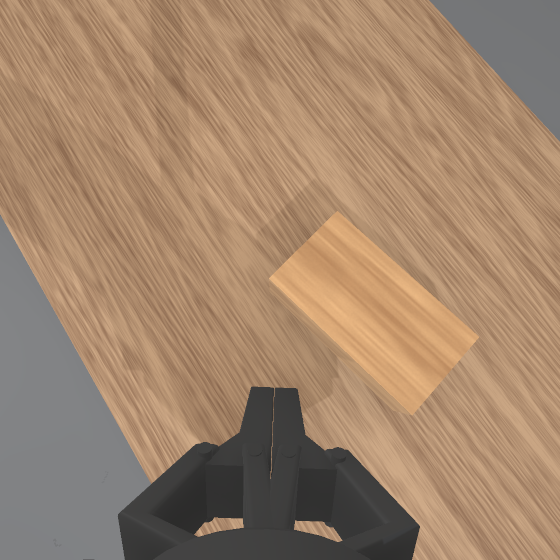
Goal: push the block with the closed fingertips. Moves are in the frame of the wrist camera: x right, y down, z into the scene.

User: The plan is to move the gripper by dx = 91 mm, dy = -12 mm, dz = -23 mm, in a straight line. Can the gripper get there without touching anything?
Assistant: No.
